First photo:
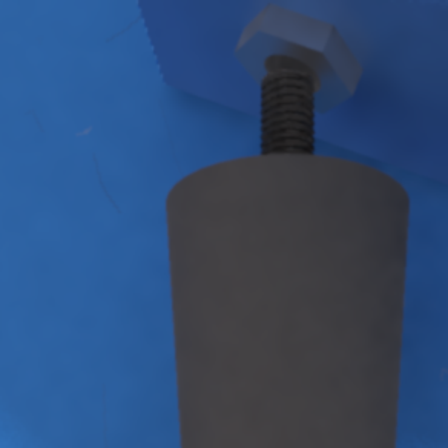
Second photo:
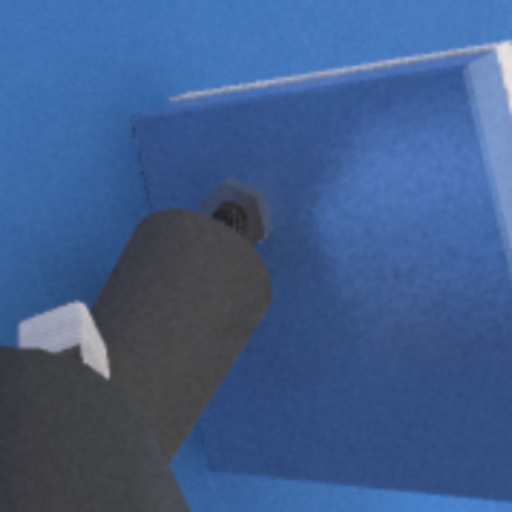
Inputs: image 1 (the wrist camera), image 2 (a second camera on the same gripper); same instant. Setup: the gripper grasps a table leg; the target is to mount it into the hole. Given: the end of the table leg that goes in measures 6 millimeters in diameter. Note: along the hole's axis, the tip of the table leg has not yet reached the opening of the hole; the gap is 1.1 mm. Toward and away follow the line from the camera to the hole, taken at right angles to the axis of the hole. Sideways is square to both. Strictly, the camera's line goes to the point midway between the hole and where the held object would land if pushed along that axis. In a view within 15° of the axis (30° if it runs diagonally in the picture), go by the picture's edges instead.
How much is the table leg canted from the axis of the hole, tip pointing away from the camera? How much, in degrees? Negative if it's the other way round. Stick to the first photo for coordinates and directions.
5
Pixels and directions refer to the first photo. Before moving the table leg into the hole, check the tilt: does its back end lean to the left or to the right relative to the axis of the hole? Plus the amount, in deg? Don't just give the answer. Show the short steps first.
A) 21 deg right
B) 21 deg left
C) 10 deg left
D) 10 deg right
Tip at (287, 82)
30 mm back along its center line: (288, 351)
If it were straight, that would be at (182, 331)
The difference has a component of 103.7 px to the right
At about 9.52 px/mm, that's 103.7 / 9.52 = 10.9 mm
Its back end leans asin(10.9 / 30) = 21° that way, so its tip points to the left
Answer: A
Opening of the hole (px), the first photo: (292, 74)
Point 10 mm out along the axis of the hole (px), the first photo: (258, 155)
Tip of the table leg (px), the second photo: (229, 219)
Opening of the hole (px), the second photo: (231, 218)
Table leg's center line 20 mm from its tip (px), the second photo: (186, 291)
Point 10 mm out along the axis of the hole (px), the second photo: (205, 233)
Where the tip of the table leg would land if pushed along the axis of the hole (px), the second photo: (232, 217)
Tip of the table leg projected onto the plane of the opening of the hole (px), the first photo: (291, 73)
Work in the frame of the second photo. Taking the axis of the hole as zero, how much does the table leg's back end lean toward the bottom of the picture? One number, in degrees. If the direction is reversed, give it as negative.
20
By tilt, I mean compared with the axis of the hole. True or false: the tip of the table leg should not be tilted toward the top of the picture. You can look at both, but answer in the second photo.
True
